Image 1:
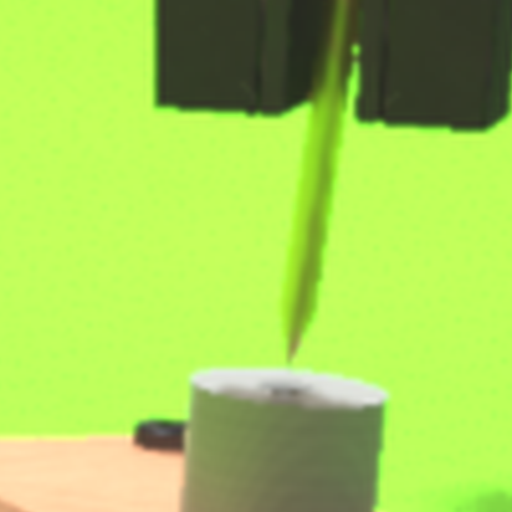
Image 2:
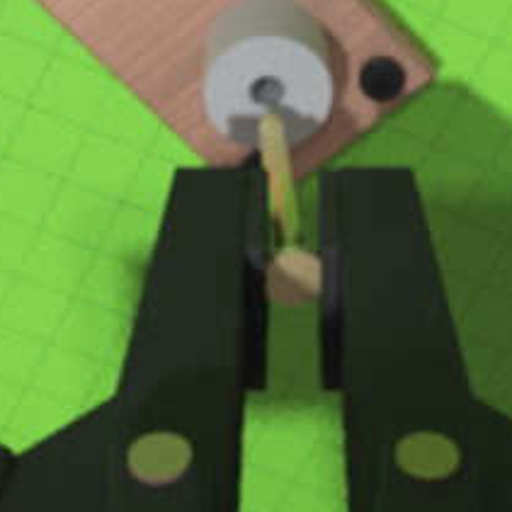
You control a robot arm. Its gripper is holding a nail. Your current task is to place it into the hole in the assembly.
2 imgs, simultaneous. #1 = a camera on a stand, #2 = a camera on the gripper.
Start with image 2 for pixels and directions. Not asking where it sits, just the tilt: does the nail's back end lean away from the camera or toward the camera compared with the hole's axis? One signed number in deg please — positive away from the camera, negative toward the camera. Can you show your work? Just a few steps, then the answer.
If it were straight, the nail would be seen about 30° from end-on
It's seen about 32° from end-on
Its back end leans 32 - 30 = 2° away from the camera, so its tip points toward the camera
Answer: 2
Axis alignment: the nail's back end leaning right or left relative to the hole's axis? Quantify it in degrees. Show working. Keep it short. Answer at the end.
Tip at [268, 108]
30 mm back along its center line: [292, 270]
If it were straight, that would be at [274, 260]
The difference has a component of 18.3 px right
At about 10.09 px/mm, that's 18.3 / 10.09 = 1.8 mm
Its back end leans asin(1.8 / 30) = 3° that way, so its tip points left
Answer: 3 deg right
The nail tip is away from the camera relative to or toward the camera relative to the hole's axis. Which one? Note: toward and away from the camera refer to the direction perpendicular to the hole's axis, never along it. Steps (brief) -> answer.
Image 2: tip at [268, 108], hole at [268, 94]
Image 1: tip at [289, 365], hole at [289, 387]
Let g be the gap along the axis, d the offset away from image 2's camera, and s the offset to the right in image 2
s ≈ 0.0 mm
In image 2 it looks 1.7 mm out along the axis: 0.49 g + 0.87 d = 1.7
In image 1 it looks 1.7 mm out along the axis: 0.98 g - 0.17 d - 0.02 s = 1.7
Solving: g = 1.9 mm, d = 0.9 mm
Answer: away
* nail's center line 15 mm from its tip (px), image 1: [317, 177]
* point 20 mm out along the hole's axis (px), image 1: [313, 132]
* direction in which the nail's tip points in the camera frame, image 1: [-0.15, 0.98, 0.16]
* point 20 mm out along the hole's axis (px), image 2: [271, 185]
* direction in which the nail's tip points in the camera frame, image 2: [-0.10, -0.40, 0.91]
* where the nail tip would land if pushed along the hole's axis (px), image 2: [267, 100]
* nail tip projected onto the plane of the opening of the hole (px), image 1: [287, 389]
